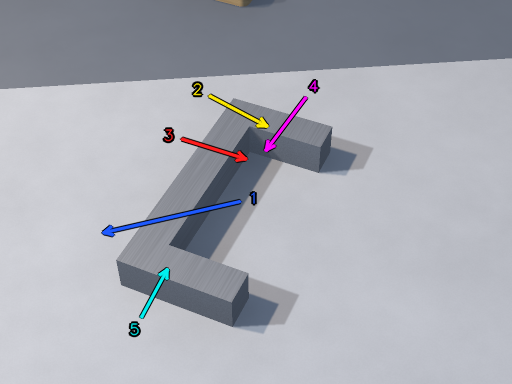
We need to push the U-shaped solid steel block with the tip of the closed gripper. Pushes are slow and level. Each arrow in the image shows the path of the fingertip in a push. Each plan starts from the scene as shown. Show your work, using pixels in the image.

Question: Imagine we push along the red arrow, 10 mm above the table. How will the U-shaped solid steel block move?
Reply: Center of mass: (217, 195)
Path: (182, 139) to (245, 158)
Looking along the push, its line passes 36 mm left of the center of mass.
Pushing on the left turns it clockwise.
Answer: It slides, and turns clockwise by about 20° (seen from above).

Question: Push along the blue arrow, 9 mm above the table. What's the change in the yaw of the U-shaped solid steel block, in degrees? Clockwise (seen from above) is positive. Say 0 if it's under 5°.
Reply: Center of mass: (217, 195)
Path: (239, 201) to (103, 232)
Looking along the push, its line passes 7 mm left of the center of mass.
Pushing on the left turns it clockwise.
Answer: 21
